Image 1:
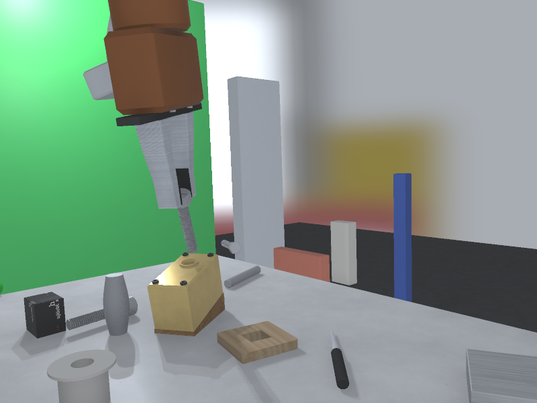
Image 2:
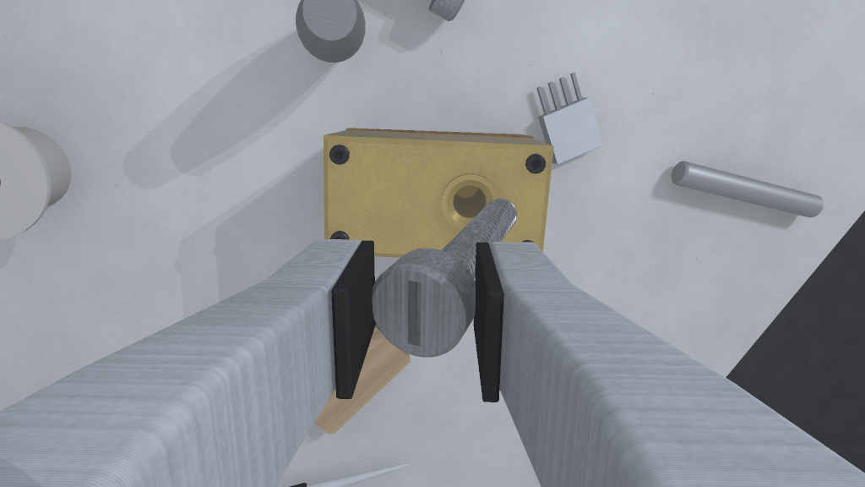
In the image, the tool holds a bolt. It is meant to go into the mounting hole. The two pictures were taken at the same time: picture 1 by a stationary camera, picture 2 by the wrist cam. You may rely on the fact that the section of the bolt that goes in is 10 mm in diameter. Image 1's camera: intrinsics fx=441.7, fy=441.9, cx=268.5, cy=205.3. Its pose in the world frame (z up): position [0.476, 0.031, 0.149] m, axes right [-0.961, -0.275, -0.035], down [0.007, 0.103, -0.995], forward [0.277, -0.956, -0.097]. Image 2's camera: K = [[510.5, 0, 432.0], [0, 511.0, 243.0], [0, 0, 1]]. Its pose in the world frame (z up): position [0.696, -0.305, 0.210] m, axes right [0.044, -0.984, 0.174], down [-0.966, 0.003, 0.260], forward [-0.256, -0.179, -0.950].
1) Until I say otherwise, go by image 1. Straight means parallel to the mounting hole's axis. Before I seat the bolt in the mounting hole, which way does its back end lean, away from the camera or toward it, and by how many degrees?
Toward the camera, by 20 degrees.

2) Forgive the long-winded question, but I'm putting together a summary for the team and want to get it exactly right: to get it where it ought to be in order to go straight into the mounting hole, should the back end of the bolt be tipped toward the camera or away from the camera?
Away

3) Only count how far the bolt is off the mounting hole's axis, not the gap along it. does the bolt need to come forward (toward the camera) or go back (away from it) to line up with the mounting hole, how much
forward, 7.4 mm

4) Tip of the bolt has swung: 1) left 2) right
2

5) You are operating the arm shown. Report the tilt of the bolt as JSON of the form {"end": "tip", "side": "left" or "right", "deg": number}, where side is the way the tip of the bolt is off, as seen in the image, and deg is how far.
{"end": "tip", "side": "right", "deg": 4}

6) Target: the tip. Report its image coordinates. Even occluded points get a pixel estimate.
[192, 250]

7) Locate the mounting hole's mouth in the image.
[188, 261]

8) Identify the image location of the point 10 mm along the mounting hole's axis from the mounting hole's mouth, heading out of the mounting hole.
[187, 252]

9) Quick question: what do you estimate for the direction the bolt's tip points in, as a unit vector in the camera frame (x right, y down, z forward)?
[0.07, 0.80, 0.60]

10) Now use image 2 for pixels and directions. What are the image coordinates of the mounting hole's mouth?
[470, 203]

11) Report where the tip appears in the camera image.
[501, 213]

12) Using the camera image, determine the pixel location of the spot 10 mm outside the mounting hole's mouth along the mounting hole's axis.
[471, 209]

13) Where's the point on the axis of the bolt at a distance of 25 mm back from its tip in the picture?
[478, 240]

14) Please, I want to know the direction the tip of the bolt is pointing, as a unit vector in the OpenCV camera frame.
[0.36, -0.32, 0.88]

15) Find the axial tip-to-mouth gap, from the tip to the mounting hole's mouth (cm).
0.83 cm

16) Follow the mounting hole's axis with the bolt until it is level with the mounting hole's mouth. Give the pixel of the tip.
[498, 208]

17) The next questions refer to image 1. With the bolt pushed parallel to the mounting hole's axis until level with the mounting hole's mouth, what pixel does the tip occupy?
[193, 258]

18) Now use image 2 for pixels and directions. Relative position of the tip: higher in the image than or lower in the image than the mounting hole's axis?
Lower

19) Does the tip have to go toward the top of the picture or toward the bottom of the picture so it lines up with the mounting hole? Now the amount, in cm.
Up, 0.17 cm
